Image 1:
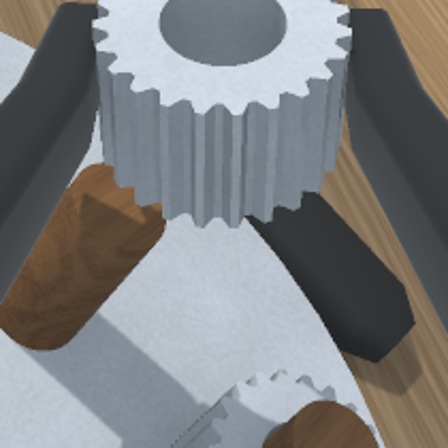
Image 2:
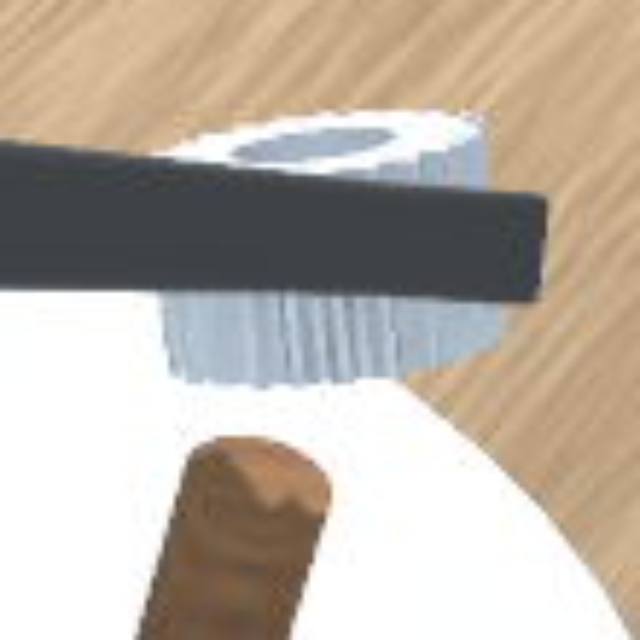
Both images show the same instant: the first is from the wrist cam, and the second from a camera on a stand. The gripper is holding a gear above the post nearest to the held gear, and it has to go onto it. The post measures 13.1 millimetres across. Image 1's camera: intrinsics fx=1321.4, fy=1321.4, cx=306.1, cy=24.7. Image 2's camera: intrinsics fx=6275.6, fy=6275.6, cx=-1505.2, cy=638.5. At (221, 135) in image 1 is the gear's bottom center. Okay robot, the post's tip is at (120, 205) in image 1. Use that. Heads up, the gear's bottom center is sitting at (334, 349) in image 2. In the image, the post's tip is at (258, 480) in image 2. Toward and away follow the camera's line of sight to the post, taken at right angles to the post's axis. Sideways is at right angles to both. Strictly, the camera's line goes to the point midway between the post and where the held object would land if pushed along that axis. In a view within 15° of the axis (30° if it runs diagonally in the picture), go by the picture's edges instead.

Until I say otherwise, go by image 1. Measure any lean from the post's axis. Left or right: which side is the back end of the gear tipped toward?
Left
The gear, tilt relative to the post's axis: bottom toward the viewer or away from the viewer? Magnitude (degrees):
14.4 deg away
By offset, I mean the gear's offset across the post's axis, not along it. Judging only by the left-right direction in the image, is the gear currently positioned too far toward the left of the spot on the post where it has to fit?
No
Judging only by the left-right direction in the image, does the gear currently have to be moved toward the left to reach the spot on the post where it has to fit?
Yes
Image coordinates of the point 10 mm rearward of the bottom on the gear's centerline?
(222, 75)
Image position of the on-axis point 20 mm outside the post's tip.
(199, 109)
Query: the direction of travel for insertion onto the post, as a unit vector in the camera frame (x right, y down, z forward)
[-0.54, 0.64, 0.55]
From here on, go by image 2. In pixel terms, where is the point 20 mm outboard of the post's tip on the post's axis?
(312, 300)
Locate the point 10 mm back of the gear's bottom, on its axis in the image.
(322, 237)
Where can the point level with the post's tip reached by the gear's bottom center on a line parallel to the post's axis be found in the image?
(286, 508)
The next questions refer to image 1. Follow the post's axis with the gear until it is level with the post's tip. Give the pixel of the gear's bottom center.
(150, 218)
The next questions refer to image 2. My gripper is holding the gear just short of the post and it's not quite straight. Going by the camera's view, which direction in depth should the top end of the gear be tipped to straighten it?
Toward the camera
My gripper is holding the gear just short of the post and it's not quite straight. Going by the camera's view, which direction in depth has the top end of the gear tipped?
Away from the camera
